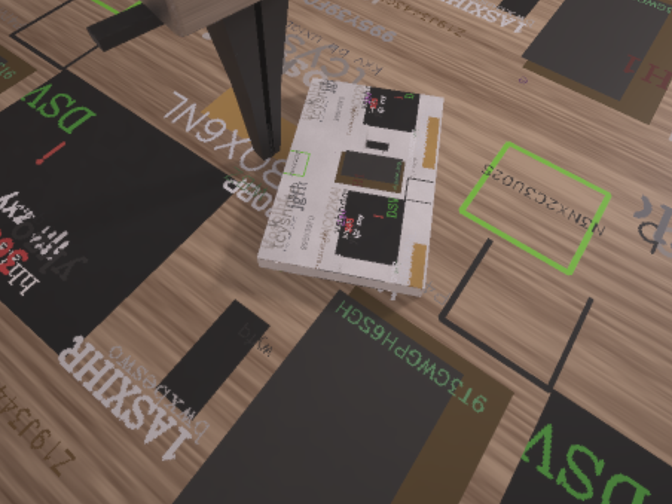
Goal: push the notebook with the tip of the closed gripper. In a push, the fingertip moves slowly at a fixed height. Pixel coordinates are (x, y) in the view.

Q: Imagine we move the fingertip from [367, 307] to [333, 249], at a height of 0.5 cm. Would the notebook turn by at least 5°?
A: Yes
